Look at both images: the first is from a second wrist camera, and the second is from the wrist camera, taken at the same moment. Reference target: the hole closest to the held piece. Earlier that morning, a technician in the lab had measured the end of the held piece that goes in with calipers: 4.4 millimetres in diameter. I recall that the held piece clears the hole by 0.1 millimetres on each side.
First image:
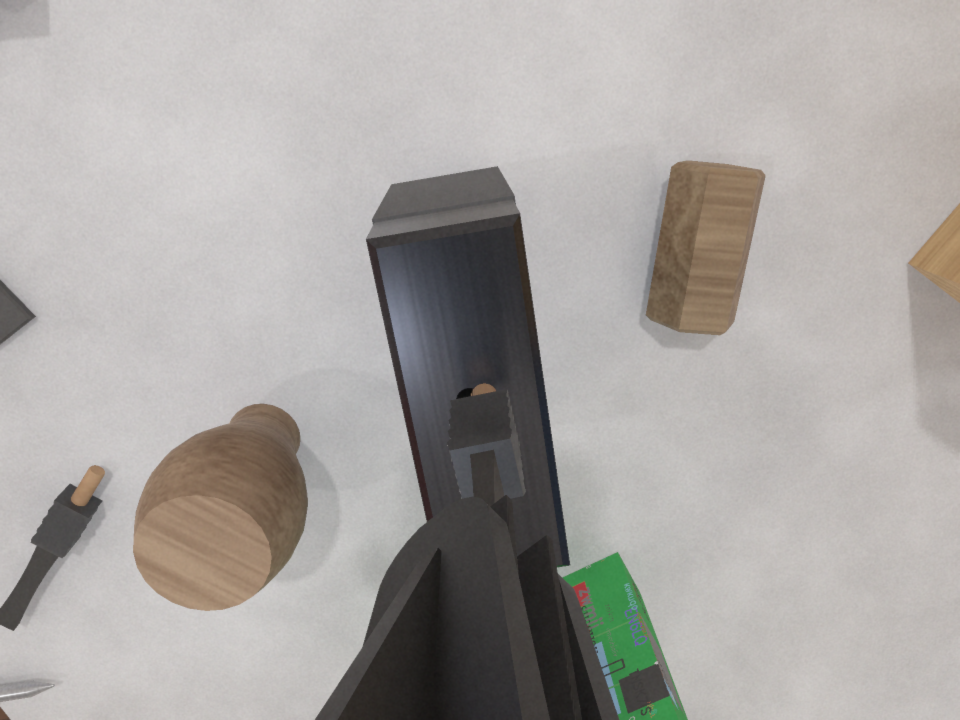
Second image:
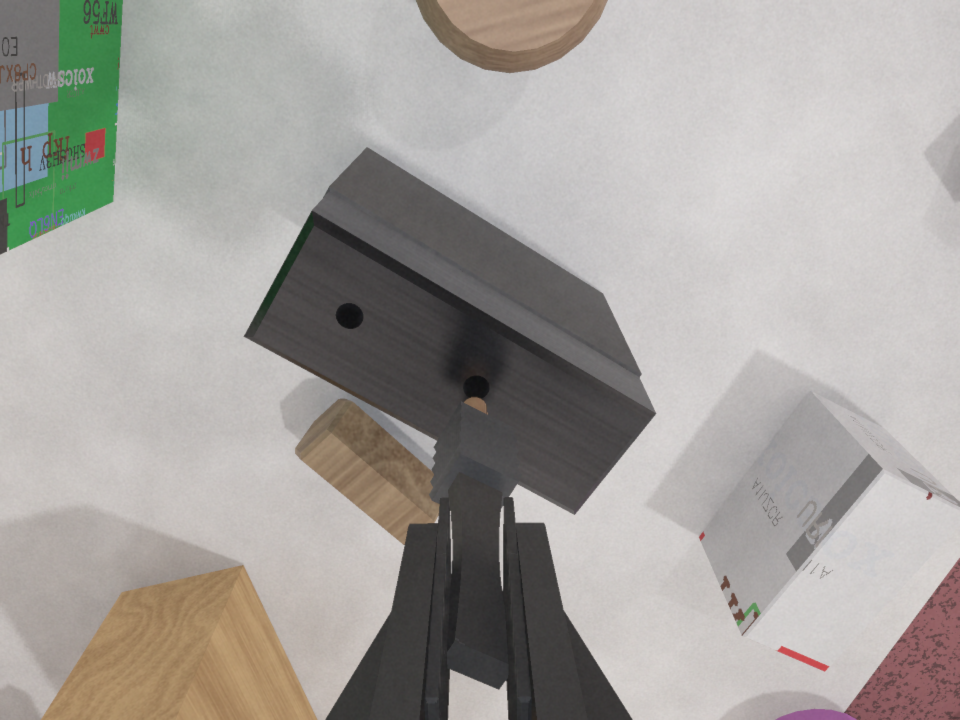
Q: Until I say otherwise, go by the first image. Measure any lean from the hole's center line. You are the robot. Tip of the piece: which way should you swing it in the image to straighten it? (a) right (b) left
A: b

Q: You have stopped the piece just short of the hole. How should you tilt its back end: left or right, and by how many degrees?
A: Right, 2°

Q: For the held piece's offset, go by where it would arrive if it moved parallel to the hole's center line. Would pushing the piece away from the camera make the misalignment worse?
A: No

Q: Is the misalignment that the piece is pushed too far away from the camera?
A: No

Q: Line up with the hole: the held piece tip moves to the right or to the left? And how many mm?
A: left, 2.7 mm

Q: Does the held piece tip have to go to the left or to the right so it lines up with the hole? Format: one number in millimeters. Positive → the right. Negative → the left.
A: -2.7

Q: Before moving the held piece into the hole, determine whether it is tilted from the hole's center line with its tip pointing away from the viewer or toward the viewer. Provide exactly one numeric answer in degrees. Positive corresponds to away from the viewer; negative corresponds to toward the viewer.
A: -1

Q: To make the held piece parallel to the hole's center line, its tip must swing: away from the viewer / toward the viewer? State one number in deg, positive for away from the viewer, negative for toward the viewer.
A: 1

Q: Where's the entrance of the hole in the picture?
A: x=469, y=400

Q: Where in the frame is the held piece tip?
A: x=484, y=394

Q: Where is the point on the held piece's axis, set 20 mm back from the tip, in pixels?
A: x=486, y=448

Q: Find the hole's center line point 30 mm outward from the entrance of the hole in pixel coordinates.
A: x=474, y=486

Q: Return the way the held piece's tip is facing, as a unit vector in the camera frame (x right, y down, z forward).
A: [-0.01, -0.36, 0.93]

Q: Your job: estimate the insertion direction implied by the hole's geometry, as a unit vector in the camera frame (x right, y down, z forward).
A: [-0.04, -0.34, 0.94]

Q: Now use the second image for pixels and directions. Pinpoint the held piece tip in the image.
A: x=474, y=407

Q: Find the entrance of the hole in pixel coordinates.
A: x=476, y=387

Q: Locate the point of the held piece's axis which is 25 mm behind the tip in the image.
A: x=475, y=482

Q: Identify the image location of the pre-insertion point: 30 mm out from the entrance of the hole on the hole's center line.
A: x=476, y=482

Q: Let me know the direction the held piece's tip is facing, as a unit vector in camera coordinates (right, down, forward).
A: [-0.01, -0.37, 0.93]

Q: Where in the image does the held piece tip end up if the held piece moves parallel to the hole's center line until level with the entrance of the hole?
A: x=474, y=403

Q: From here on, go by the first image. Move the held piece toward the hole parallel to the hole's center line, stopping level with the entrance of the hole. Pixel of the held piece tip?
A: x=483, y=390
